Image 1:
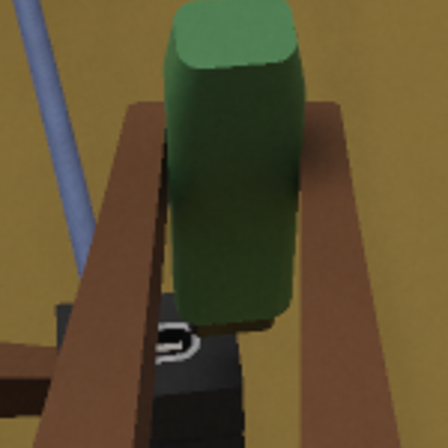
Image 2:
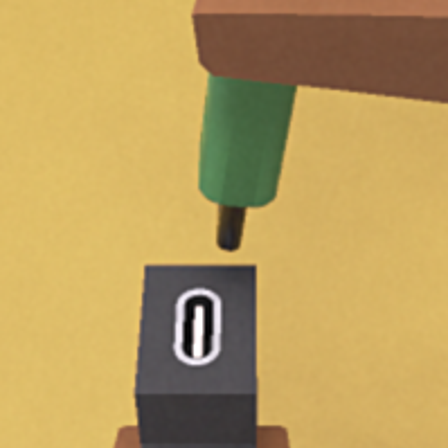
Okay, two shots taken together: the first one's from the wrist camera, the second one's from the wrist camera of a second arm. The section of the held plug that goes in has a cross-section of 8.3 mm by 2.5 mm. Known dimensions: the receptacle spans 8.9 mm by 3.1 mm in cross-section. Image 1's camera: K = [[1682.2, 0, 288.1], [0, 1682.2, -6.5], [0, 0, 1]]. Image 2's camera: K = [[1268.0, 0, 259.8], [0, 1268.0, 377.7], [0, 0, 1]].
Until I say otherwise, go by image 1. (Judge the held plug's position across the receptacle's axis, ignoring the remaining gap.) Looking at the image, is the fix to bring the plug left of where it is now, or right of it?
The fix is to bring it left.

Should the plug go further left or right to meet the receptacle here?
left

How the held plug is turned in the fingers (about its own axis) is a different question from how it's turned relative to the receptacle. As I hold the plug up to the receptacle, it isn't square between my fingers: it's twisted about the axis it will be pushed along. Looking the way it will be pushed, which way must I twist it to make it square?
Clockwise

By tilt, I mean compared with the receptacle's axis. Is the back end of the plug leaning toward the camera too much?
Yes

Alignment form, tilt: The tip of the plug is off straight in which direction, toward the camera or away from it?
The tip is off straight by 7.7° away from the camera.

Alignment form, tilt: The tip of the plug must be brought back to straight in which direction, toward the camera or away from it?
The tip must be brought back 7.7° toward the camera.

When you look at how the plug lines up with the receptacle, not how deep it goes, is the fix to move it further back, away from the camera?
Yes

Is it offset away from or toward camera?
Toward

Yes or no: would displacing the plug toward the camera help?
No
